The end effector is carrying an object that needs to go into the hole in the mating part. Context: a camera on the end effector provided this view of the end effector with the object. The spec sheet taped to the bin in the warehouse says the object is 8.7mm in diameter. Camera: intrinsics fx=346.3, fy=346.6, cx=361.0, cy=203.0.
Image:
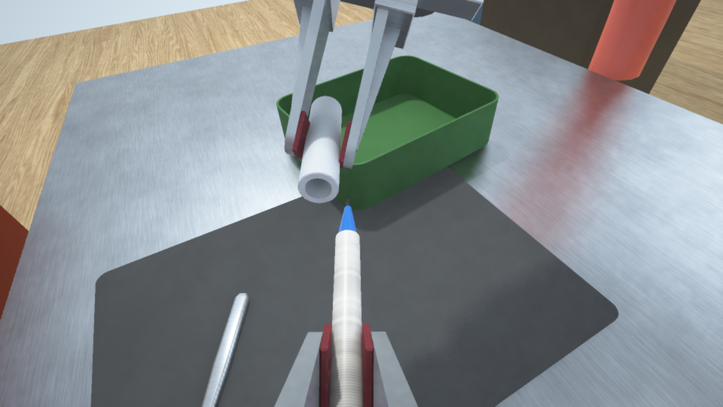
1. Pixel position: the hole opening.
(318, 188)
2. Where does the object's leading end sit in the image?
(348, 199)
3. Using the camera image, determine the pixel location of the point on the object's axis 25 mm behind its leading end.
(347, 247)
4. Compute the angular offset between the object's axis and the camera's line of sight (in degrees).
43 degrees
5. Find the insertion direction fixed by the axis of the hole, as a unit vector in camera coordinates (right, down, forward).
[-0.02, -0.69, 0.72]
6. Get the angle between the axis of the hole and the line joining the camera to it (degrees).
41 degrees
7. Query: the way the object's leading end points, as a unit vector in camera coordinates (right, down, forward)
[-0.02, -0.69, 0.72]
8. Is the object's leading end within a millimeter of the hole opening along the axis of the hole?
yes
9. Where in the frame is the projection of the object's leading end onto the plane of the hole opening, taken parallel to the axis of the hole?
(348, 198)
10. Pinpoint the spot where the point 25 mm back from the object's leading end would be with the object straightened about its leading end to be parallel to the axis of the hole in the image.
(347, 247)
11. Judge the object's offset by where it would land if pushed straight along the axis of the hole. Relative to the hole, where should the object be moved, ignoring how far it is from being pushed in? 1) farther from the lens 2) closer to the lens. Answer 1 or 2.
2
